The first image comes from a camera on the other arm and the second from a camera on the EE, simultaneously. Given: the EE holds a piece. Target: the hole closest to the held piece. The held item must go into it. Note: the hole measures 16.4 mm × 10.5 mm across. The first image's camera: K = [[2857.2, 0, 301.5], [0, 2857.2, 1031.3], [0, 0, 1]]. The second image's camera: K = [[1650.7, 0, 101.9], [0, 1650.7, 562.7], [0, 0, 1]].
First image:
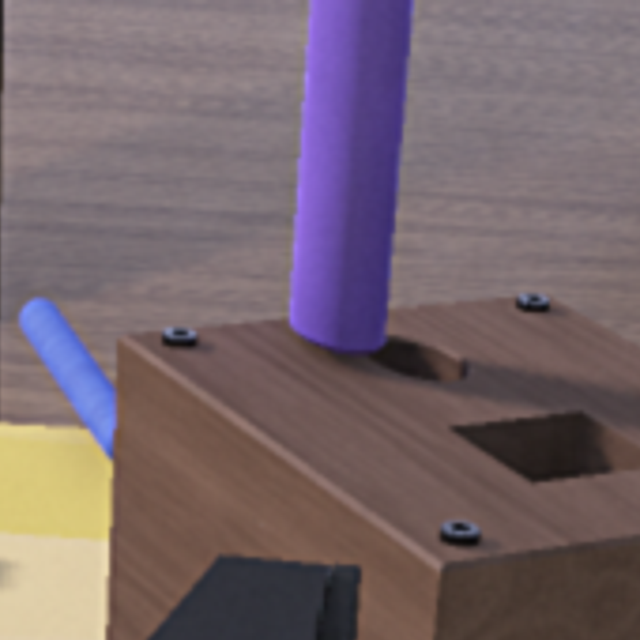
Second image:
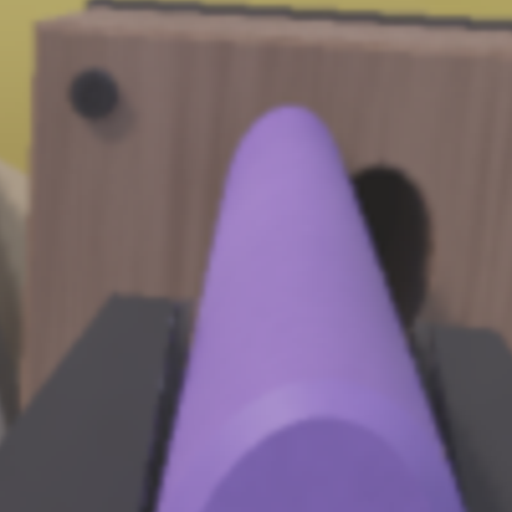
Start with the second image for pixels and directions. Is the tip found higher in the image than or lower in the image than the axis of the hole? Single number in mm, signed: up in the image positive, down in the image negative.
+5.4
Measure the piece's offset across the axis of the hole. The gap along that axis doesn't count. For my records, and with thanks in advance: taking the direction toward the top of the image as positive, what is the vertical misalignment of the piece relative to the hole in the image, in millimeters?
+5.4 mm
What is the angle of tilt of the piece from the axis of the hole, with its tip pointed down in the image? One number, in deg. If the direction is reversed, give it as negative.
0
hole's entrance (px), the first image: [416, 357]
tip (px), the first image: [336, 336]
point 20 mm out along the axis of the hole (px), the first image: [432, 189]
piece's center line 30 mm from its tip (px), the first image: [356, 78]
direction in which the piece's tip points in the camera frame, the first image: [-0.07, 0.85, 0.52]
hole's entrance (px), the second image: [372, 263]
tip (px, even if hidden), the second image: [283, 201]
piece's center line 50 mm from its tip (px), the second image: [288, 317]
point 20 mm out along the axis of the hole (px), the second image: [388, 307]
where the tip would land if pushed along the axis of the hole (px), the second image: [283, 198]
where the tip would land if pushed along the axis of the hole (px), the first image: [335, 351]
